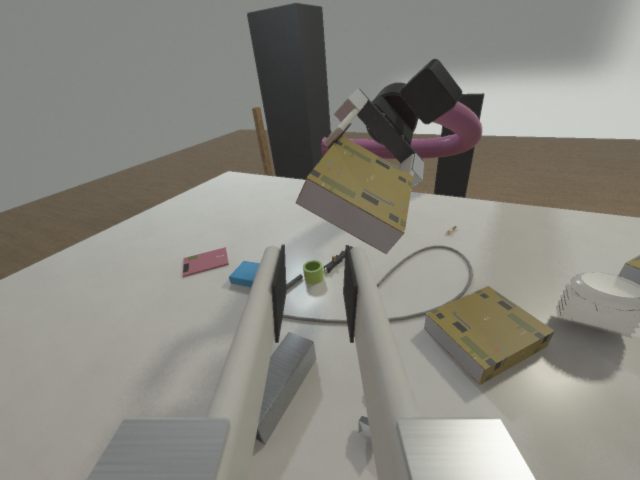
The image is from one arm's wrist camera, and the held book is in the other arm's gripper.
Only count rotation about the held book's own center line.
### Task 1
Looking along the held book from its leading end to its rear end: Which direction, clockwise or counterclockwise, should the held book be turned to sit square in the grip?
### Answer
Clockwise
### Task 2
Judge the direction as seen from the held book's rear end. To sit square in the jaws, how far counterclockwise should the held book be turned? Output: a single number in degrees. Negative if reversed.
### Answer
17
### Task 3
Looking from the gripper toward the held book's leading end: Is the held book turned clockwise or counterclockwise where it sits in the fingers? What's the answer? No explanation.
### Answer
Clockwise
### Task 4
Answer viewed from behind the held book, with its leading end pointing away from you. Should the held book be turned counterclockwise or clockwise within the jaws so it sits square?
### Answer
Counterclockwise
